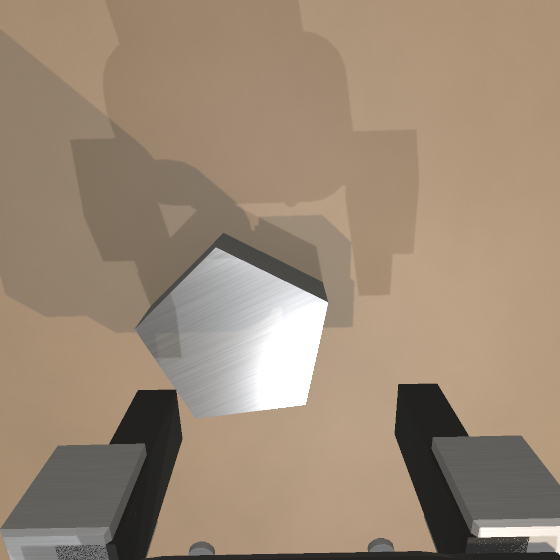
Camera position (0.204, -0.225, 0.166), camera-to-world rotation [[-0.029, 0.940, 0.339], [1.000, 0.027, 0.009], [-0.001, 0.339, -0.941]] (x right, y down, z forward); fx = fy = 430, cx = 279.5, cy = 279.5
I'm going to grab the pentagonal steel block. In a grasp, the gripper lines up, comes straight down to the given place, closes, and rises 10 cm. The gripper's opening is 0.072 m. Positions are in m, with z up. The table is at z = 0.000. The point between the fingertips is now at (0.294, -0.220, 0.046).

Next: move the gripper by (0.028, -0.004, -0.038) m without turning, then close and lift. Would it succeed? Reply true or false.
false
